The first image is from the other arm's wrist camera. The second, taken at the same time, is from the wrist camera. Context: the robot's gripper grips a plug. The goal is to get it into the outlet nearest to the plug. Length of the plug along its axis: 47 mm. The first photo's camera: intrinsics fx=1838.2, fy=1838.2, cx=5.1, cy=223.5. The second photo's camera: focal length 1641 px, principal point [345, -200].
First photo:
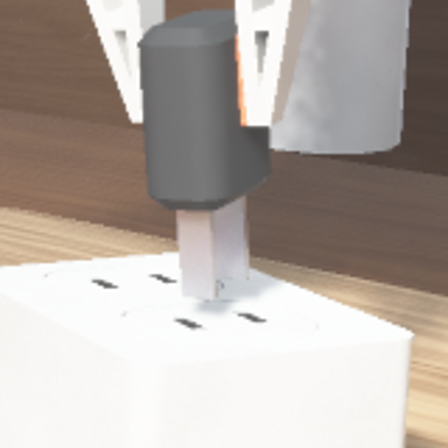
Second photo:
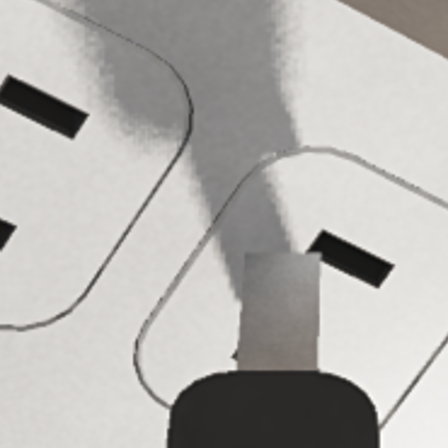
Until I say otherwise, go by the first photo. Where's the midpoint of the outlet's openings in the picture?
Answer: [220, 320]

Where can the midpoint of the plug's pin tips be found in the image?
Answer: [216, 288]

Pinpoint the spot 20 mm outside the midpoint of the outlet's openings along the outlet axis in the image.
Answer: [226, 207]

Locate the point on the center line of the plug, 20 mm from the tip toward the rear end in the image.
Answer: [210, 177]

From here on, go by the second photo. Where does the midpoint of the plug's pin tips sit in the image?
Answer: [284, 314]

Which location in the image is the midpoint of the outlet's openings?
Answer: [312, 311]

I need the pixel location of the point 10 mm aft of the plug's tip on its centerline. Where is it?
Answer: [280, 403]

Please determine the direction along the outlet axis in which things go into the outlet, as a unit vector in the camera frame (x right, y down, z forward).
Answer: [-0.07, -0.34, 0.94]

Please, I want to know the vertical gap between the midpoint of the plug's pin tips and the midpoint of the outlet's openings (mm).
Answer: 4.7

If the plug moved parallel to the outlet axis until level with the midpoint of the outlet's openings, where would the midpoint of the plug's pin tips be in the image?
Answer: [282, 281]

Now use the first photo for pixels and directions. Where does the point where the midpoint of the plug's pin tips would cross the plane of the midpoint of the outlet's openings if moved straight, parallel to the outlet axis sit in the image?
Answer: [215, 314]

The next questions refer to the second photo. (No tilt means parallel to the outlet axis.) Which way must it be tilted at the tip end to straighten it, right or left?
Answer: left

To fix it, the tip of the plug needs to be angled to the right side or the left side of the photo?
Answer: It needs to be angled to the left side.

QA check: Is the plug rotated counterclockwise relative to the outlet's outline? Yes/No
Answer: Yes

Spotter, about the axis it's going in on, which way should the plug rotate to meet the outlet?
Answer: Clockwise

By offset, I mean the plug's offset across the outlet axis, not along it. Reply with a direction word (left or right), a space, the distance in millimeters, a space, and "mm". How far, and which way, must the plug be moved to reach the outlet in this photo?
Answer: right 2.5 mm

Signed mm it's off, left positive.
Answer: 2.5 mm

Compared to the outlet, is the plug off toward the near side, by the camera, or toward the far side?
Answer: Toward the near side, 3.5 mm.

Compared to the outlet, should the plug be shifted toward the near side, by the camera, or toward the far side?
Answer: Toward the far side, 3.5 mm.

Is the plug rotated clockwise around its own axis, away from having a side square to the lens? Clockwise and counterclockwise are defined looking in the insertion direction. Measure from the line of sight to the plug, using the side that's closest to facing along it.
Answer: no

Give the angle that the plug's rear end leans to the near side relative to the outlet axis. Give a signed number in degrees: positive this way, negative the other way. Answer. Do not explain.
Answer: -5

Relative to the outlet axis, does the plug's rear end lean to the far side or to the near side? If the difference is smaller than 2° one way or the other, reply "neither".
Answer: far side

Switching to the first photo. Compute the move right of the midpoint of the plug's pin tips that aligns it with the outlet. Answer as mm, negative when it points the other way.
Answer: 1.0

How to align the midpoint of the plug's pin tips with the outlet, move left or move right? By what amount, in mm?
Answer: 1.0 mm right
